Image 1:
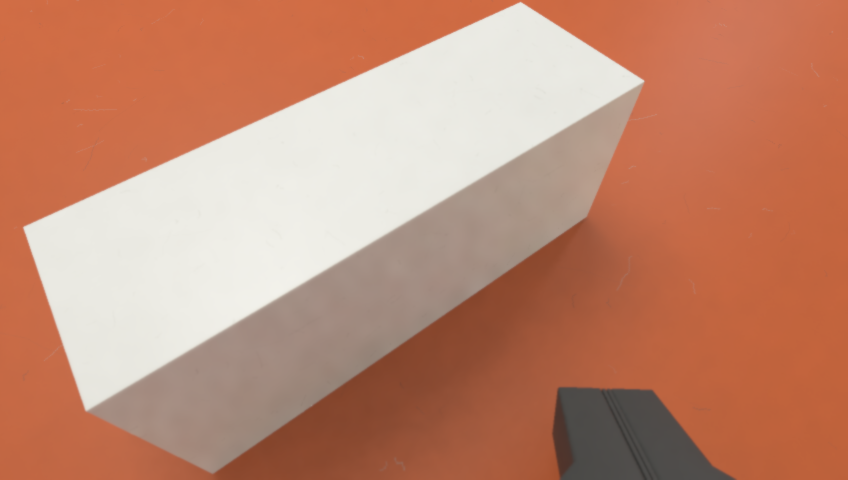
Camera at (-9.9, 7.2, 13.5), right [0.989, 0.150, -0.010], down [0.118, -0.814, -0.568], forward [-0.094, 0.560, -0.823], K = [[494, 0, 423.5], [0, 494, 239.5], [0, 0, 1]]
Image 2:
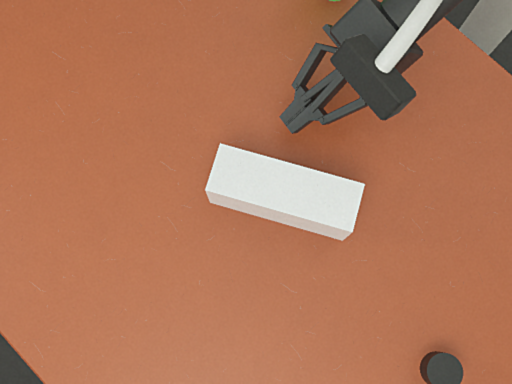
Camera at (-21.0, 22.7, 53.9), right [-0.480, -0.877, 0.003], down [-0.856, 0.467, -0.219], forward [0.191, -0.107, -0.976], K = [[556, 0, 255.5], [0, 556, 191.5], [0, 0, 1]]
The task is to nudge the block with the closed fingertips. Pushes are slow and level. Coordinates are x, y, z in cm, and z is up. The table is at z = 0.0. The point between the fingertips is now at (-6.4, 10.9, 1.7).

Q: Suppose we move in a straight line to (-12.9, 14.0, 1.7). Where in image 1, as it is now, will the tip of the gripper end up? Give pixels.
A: (356, 268)

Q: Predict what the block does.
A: It slides, and turns clockwise by about 20° (seen from above).

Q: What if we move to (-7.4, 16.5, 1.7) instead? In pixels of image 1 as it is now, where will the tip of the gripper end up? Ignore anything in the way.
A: (558, 218)

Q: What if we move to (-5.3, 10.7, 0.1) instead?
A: (628, 447)
